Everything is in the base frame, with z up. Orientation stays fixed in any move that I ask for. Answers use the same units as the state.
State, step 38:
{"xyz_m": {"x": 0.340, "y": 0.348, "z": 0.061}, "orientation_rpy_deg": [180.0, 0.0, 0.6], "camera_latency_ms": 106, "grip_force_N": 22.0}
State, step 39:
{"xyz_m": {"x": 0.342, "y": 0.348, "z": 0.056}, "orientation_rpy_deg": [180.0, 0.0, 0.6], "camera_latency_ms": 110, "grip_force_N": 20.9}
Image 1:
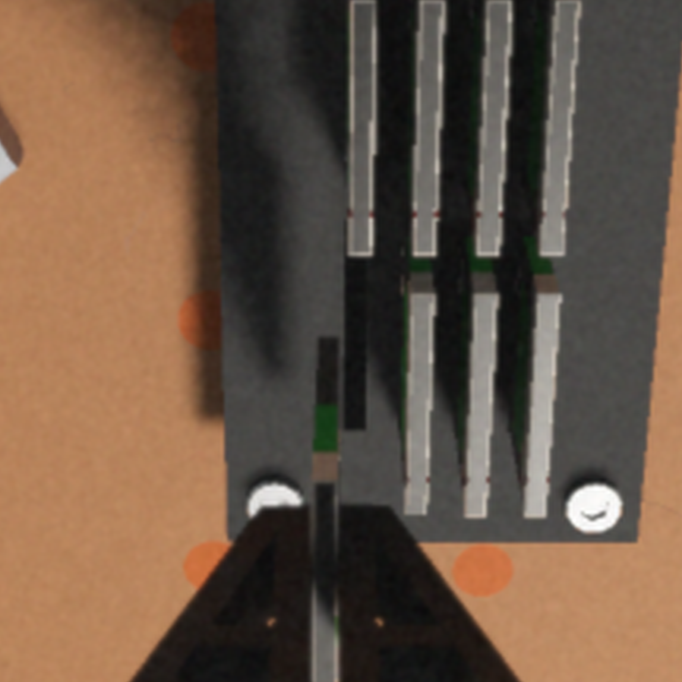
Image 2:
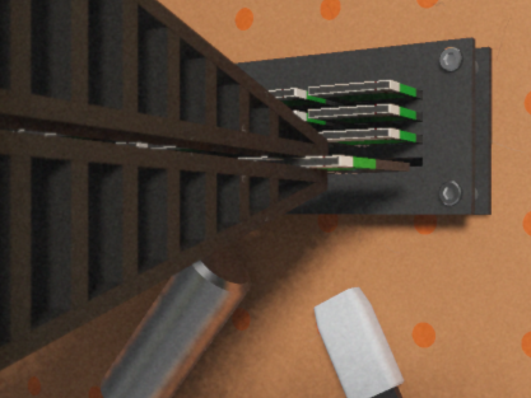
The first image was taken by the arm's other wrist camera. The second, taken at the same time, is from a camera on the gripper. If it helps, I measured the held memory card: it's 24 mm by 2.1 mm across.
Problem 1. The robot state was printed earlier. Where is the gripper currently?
{"x": 0.342, "y": 0.348, "z": 0.056}

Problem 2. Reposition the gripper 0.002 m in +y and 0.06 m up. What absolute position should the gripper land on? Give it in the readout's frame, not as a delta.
{"x": 0.342, "y": 0.350, "z": 0.116}
